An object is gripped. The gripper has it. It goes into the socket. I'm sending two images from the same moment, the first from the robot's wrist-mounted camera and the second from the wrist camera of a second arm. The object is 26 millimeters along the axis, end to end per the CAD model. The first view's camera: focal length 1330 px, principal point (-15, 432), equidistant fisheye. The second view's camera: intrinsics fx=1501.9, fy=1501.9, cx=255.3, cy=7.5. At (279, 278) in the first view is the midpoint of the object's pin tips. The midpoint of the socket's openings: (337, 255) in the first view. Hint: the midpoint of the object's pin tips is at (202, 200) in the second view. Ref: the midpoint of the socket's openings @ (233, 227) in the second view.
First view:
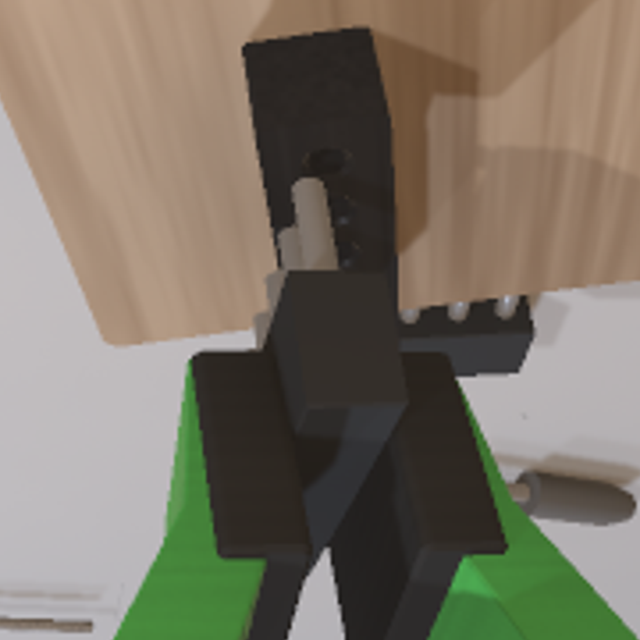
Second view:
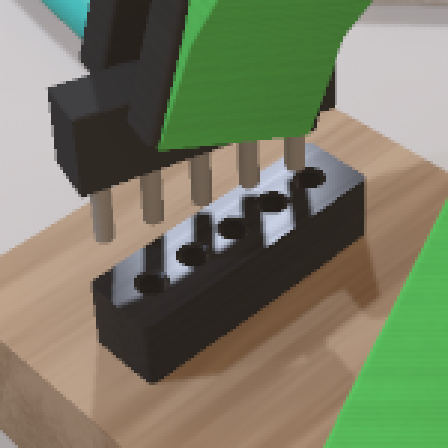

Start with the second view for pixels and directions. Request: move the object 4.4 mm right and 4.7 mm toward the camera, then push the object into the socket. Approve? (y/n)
No. Twist the object 15° counterclockwise, as seen from its rear end. Then make that move, and push it straight in.

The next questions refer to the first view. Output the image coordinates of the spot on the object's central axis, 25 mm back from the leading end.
(307, 494)

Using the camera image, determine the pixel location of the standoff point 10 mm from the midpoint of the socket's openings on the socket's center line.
(349, 336)

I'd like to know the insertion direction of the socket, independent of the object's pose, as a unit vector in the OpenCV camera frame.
[0.01, -0.89, 0.45]

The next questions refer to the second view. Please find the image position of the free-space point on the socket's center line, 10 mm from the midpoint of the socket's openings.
(230, 175)

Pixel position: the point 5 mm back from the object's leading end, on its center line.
(200, 174)

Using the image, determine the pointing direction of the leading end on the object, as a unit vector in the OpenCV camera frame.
[0.02, 0.83, 0.55]

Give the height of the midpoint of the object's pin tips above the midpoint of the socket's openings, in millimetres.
1.8 mm

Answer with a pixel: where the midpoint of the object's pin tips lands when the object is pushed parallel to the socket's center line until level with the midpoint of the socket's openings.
(202, 208)

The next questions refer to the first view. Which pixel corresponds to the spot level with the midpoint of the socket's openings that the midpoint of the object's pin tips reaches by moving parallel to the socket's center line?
(277, 264)

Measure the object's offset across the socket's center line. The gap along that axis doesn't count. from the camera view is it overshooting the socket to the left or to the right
to the left

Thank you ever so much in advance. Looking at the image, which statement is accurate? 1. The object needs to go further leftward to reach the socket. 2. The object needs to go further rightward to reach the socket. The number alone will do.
2
